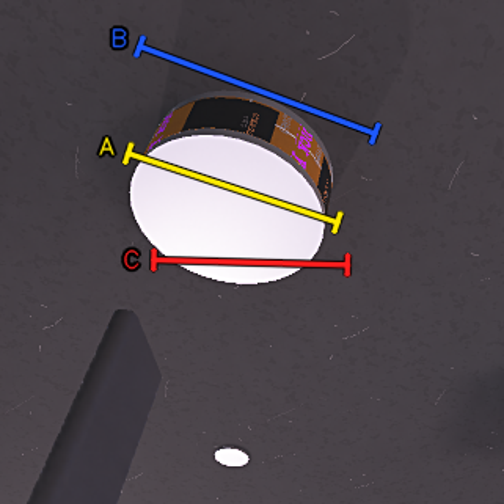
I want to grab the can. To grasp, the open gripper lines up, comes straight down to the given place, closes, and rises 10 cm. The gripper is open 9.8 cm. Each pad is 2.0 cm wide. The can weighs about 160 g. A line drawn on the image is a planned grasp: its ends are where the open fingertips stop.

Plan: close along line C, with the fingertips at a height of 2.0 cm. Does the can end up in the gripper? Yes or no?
No
